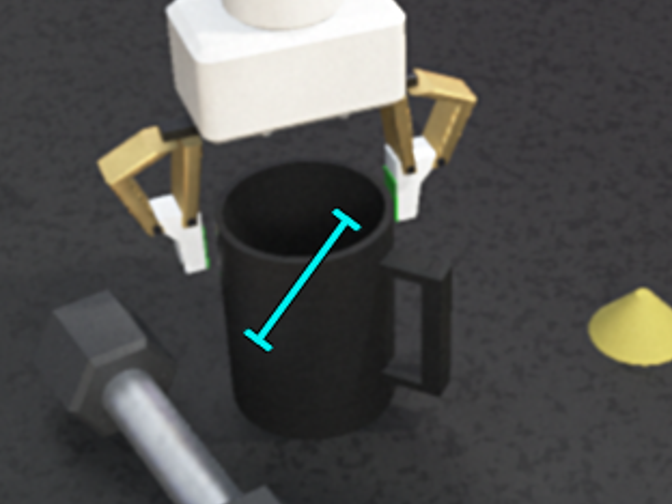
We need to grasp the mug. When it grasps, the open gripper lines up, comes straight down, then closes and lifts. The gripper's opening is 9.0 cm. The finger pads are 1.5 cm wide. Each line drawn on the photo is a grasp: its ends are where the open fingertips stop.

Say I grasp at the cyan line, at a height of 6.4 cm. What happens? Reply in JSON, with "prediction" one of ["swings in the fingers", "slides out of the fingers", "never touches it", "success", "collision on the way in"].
{"prediction": "success"}
